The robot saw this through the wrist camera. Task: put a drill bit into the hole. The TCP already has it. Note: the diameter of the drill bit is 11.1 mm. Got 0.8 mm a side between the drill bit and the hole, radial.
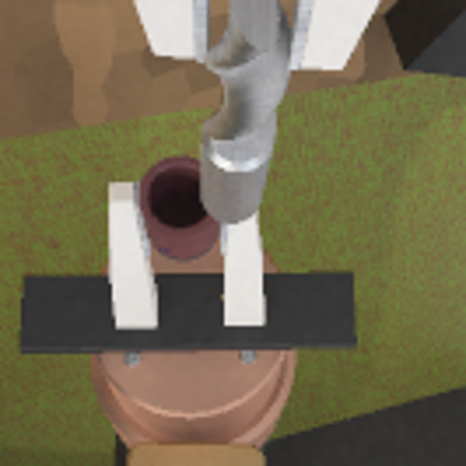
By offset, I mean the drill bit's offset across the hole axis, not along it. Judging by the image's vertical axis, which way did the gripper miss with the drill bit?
Down
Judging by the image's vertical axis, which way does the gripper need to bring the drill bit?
Up
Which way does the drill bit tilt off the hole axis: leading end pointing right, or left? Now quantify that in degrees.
left, 1°
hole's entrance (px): [180, 195]
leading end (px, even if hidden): [231, 196]
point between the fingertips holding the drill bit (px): [249, 47]
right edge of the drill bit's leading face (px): [255, 196]
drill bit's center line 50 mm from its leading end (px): [241, 109]
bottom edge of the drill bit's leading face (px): [231, 219]
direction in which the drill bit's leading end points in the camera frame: [-0.10, 0.23, 0.97]
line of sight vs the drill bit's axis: 14°
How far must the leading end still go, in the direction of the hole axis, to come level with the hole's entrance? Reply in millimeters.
Unclear when looking along the axis: about 0 to 19 mm. A side view would settle it.
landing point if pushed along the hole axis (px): [230, 213]
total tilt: 1°
